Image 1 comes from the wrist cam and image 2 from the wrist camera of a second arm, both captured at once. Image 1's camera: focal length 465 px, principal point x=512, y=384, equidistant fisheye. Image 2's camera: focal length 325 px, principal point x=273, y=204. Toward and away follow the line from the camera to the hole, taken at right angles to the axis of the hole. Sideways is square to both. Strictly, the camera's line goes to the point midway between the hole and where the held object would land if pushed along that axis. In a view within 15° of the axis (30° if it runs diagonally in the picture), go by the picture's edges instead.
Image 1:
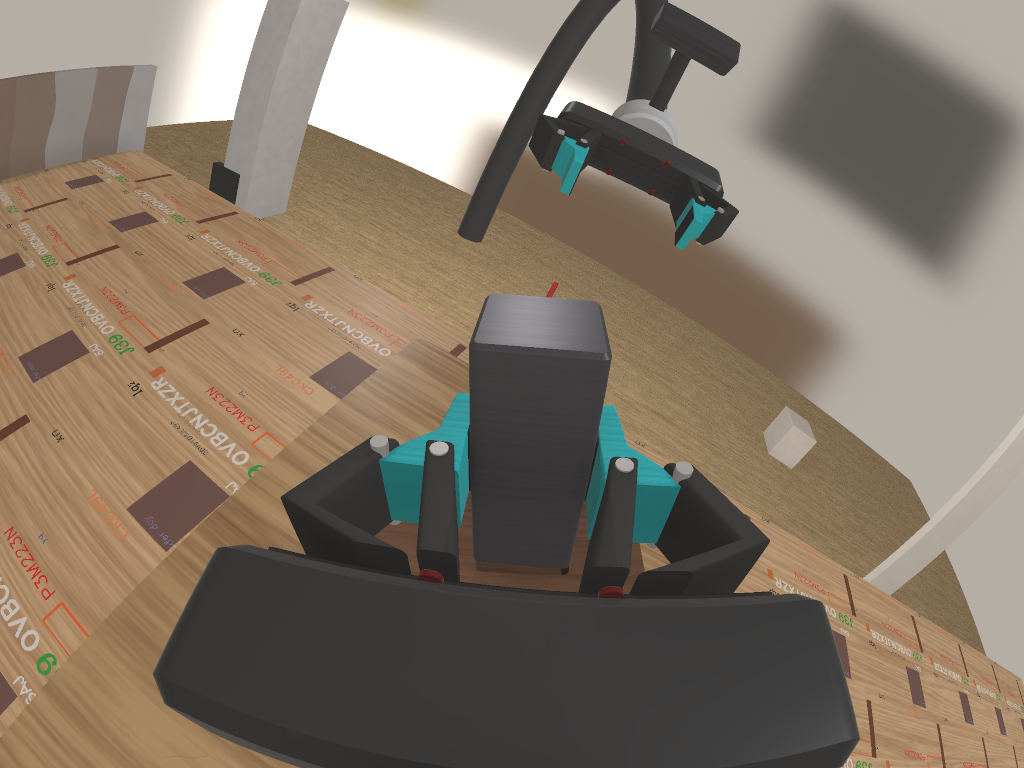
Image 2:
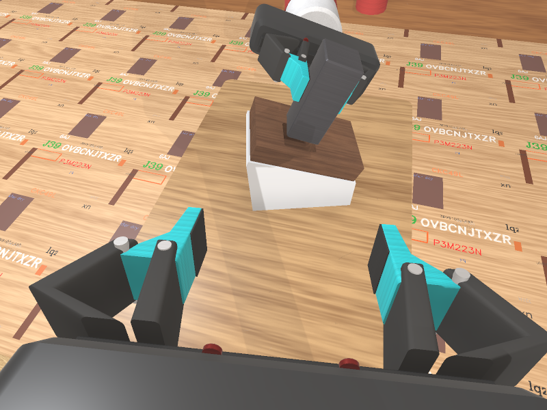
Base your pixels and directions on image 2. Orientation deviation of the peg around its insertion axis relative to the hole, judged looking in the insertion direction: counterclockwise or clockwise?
clockwise

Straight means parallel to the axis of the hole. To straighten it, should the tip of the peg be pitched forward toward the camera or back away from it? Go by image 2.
The tip should be pitched forward toward the camera.

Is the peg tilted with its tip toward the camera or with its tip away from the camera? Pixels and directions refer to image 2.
It's tilted 2° with its tip away from the camera.

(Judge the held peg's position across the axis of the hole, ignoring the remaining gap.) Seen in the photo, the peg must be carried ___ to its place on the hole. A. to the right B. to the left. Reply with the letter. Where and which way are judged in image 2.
A

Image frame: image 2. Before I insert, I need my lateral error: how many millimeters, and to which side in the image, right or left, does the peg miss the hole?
1 mm, left

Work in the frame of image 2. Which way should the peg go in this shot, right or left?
It should go right.

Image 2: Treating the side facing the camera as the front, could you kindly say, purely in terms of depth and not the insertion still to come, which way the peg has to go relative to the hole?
Toward the front
